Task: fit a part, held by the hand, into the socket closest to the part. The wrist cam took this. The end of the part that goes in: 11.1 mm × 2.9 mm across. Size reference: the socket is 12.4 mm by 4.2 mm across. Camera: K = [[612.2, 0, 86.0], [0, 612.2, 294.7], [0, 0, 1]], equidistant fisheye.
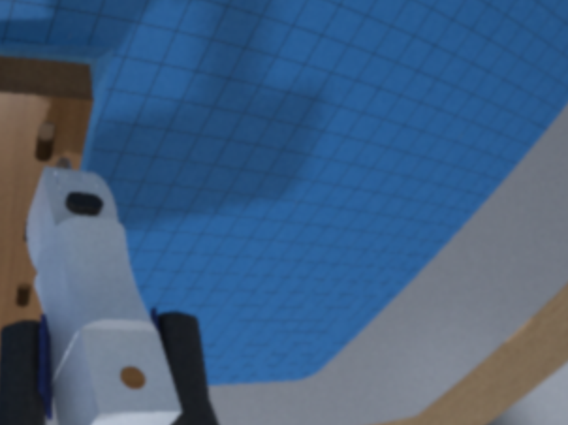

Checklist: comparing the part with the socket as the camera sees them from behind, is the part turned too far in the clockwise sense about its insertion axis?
Yes
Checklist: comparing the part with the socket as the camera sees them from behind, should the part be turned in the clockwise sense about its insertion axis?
No
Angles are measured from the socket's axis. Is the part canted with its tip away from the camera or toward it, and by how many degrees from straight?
Tip away from the camera, 2.0°
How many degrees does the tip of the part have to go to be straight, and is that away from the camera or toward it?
2.0°, toward the camera
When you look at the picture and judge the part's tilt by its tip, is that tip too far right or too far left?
The tip is too far left.
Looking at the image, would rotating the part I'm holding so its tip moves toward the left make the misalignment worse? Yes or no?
Yes
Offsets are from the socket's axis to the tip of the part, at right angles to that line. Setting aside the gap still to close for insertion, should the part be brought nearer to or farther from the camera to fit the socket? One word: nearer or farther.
nearer
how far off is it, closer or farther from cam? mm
farther, 2.9 mm
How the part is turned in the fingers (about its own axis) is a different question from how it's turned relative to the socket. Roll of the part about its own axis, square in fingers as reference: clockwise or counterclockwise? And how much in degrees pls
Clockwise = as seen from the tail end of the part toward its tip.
21.7° clockwise
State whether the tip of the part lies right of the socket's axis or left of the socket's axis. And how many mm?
2.8 mm right
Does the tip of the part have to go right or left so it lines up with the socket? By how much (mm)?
2.8 mm left
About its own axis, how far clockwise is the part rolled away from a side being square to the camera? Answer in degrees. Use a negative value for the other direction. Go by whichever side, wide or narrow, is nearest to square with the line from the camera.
26.1
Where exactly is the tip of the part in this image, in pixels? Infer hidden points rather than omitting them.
[58, 174]
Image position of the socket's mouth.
[45, 142]
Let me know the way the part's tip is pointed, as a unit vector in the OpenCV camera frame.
[-0.18, -0.77, 0.61]
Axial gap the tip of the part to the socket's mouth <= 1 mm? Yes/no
no
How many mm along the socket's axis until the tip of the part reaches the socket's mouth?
8.3 mm
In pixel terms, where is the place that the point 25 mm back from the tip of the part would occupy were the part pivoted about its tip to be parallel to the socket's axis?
[61, 257]
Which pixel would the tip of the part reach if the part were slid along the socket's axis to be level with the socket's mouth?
[57, 151]
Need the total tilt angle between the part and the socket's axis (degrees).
7.6
